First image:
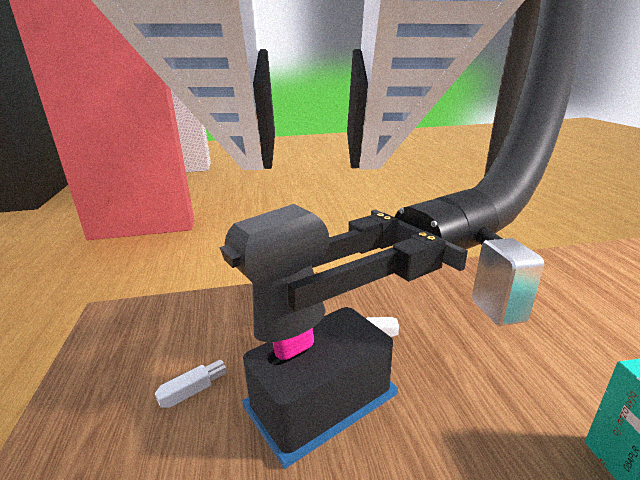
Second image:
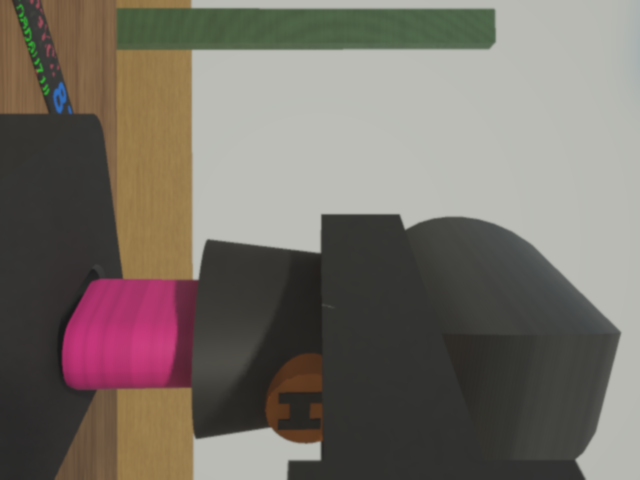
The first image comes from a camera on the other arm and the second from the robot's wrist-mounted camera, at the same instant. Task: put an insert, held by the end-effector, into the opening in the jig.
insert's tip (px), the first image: (295, 347)
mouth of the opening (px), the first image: (287, 352)
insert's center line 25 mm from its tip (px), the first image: (290, 320)
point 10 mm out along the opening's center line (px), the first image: (287, 341)
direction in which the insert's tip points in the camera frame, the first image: [0.10, 0.89, 0.44]
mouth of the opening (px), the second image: (85, 319)
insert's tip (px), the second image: (83, 330)
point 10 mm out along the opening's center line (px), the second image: (132, 319)
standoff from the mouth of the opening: 1.3 mm
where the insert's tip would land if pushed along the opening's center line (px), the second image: (76, 330)
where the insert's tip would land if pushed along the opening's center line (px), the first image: (295, 349)
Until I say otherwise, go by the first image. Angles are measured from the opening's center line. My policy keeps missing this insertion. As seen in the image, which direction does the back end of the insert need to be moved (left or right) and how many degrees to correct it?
Right, 4 degrees
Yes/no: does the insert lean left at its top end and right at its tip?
yes
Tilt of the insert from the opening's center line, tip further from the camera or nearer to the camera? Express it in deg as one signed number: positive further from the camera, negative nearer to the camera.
-1
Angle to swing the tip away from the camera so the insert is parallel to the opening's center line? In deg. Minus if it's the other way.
+1
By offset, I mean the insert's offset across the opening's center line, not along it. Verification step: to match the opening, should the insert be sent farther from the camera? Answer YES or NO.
NO
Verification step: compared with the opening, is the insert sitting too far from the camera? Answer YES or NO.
YES
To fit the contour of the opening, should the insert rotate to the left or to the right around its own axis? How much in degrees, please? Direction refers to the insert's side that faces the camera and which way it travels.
1° right
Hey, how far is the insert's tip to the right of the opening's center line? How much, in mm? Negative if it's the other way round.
+5.3
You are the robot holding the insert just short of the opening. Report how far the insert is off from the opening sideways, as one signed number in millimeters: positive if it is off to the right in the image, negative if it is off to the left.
+5.3 mm
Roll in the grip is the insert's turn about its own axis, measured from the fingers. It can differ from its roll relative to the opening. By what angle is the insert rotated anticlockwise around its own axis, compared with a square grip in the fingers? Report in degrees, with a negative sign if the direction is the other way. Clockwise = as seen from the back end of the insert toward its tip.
0
